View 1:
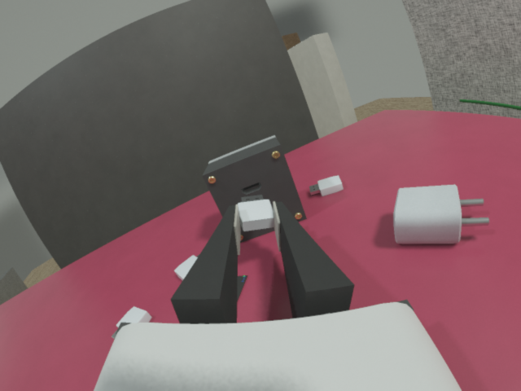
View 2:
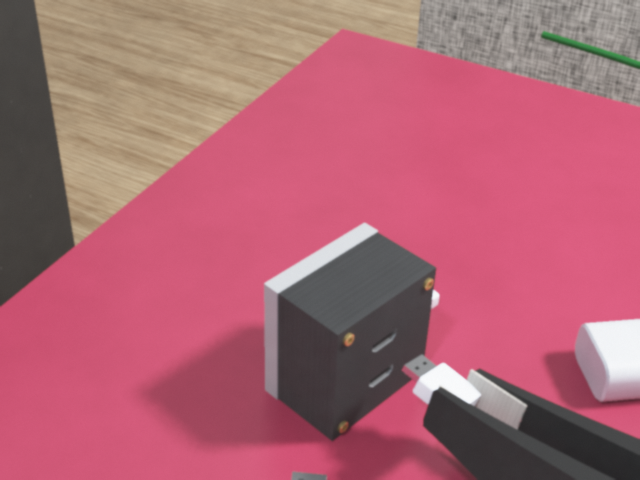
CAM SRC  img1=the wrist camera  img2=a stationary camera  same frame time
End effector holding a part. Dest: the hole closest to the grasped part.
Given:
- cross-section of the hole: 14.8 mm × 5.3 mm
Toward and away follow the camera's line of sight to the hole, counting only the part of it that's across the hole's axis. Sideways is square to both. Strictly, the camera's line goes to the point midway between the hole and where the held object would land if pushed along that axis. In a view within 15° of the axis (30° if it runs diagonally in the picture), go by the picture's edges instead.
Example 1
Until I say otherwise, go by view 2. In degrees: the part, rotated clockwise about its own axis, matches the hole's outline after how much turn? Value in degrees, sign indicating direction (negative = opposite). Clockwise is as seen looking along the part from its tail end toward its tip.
-18
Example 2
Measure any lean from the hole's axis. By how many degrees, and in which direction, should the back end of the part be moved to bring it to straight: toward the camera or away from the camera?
10°, toward the camera
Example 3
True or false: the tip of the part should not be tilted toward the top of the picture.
True
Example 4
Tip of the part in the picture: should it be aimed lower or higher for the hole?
lower
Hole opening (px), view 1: (251,188)
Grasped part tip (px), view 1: (251,198)
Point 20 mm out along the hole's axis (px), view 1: (252,199)
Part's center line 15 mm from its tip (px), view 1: (255,210)
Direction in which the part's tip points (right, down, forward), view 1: [-0.16, -0.51, 0.85]
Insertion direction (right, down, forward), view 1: [-0.05, -0.38, 0.92]
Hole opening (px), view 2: (384,341)
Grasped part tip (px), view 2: (410,363)
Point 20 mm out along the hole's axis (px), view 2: (421,366)
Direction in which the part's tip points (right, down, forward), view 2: [-0.73, -0.56, 0.40]
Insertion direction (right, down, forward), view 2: [-0.71, -0.45, 0.54]
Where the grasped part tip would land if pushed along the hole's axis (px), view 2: (383,344)
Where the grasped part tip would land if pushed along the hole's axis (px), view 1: (251,190)
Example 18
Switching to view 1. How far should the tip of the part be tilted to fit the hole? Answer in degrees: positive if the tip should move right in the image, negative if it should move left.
+6°
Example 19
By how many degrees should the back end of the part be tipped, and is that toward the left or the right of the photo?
6°, toward the left.
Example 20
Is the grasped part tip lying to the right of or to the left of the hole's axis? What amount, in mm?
0.3 mm left
